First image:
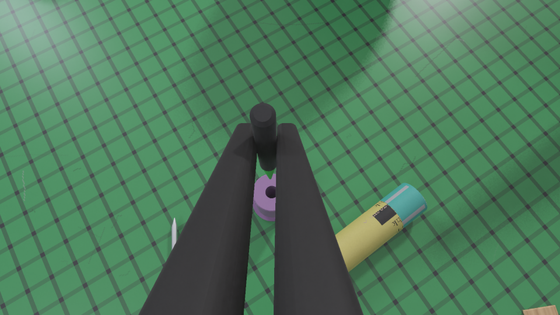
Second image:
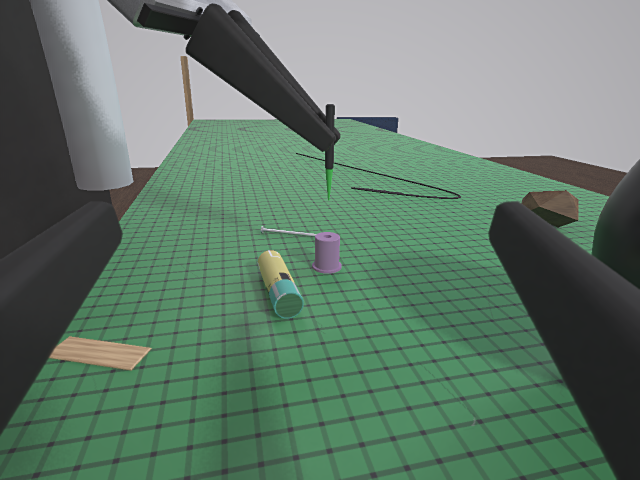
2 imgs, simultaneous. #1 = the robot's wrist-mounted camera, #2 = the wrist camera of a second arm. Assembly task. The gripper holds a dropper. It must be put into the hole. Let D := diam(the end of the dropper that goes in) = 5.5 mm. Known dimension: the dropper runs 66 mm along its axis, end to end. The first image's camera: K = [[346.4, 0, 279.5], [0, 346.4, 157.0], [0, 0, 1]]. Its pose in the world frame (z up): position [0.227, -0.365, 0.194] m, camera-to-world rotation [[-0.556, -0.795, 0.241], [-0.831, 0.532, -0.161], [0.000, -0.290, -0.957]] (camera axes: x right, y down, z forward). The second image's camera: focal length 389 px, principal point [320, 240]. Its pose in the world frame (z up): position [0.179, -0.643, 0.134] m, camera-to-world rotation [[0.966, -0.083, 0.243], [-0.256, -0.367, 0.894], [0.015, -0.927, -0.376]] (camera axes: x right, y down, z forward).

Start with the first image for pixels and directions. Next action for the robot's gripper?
It's lined up and straight, so slide it straight in.

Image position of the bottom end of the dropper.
[270, 178]

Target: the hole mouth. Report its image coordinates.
[271, 192]

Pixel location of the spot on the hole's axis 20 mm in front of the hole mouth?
[270, 183]

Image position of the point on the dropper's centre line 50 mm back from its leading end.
[265, 137]

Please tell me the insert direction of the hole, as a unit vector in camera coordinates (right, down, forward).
[0.00, 0.29, 0.96]

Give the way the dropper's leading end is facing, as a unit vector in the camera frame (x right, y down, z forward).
[0.00, 0.28, 0.96]

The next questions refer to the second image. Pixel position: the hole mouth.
[327, 236]

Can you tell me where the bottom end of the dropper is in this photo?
[328, 200]

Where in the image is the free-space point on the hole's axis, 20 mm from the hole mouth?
[328, 211]

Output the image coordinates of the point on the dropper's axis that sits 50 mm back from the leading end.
[329, 129]

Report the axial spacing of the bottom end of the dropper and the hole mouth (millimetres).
28.4 mm

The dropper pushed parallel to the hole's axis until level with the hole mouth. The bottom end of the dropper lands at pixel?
[327, 236]

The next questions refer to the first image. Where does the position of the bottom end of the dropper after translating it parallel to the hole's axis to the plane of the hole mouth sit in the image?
[271, 191]
